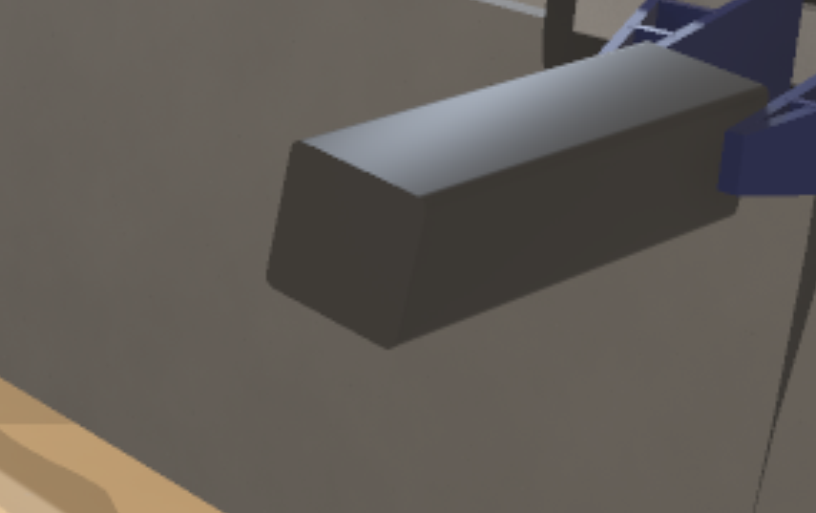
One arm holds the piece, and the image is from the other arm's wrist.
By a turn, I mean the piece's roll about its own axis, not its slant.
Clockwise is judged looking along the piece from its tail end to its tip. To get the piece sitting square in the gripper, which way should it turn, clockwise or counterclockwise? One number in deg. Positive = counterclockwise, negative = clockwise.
-7
